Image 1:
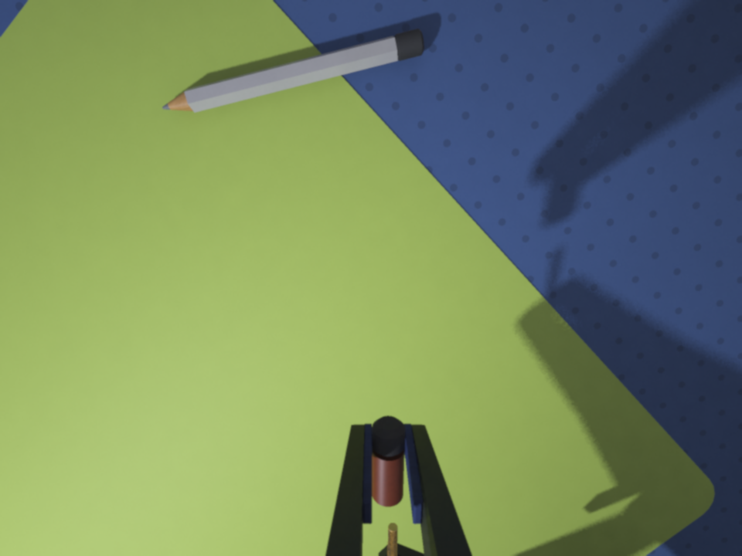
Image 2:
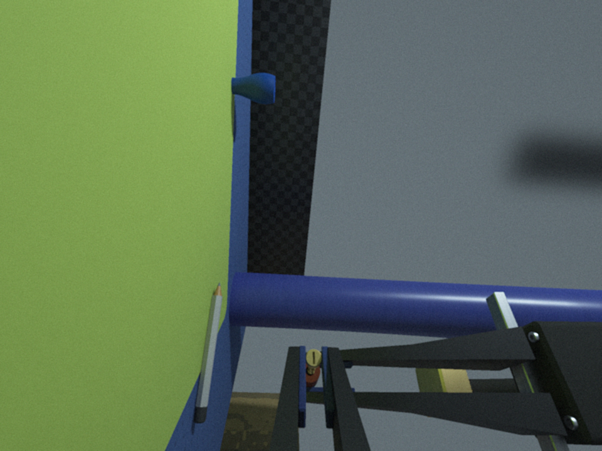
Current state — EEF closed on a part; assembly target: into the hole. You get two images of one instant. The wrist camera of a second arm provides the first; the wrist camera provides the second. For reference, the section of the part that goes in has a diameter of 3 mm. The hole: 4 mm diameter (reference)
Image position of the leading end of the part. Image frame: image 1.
[392, 526]
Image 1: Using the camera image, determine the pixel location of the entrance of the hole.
[387, 493]
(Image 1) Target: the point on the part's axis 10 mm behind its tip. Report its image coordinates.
[392, 552]
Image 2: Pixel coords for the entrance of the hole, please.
[310, 370]
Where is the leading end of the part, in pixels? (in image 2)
[311, 370]
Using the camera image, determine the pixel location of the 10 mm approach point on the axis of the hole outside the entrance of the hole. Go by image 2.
[310, 366]
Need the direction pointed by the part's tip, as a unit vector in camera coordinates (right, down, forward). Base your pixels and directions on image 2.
[-0.01, 0.59, 0.81]
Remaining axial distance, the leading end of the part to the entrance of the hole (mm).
12.5 mm
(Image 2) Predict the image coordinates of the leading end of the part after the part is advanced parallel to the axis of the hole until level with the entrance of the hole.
[310, 375]
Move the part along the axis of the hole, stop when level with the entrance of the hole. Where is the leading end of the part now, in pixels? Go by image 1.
[393, 493]
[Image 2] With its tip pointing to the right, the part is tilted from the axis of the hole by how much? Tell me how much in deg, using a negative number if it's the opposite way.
0
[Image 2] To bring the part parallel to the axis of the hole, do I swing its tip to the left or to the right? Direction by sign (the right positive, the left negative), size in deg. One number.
0
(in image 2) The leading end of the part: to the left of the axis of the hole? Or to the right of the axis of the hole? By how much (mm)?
0.1 mm right
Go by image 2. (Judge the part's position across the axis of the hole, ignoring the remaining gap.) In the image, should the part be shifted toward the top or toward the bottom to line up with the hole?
Toward the top
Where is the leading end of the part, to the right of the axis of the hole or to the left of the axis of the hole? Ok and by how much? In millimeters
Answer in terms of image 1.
1.8 mm right
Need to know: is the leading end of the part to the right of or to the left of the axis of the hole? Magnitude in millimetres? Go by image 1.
1.8 mm right
